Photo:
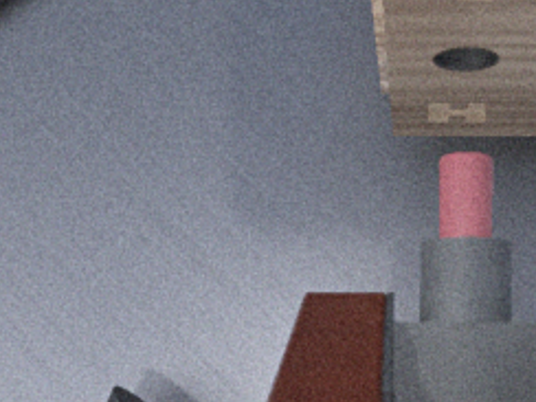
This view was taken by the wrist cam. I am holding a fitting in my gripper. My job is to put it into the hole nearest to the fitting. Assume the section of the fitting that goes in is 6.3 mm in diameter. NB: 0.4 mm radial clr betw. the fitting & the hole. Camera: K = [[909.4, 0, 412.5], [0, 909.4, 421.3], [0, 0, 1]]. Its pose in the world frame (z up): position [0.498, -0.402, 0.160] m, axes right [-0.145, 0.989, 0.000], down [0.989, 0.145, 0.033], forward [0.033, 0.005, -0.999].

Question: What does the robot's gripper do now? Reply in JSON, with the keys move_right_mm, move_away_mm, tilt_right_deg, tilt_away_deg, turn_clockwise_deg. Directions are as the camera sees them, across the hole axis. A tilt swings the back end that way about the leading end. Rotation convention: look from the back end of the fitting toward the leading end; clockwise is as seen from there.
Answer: {"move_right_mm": 0.0, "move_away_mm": 0.0, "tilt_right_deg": 0, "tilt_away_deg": 0, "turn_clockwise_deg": 0}

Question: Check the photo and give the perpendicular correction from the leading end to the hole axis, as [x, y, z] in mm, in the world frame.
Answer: [0.0, 0.0, 0.0]

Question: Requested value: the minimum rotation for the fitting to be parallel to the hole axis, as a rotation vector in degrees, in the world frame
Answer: [0, 0, 0]

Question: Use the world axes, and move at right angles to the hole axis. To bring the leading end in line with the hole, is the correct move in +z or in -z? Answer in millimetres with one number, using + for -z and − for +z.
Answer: 0
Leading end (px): [466, 158]
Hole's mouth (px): [466, 59]
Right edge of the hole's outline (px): [496, 59]
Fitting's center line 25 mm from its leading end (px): [465, 371]
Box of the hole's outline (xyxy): [435, 48, 496, 70]
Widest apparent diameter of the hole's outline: 61 px
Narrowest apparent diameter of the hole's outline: 22 px
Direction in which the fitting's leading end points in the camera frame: [0.00, -1.00, -0.03]

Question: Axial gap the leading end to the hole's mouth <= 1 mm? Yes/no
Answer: No
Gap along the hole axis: 12 mm
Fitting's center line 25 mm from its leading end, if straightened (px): [465, 371]
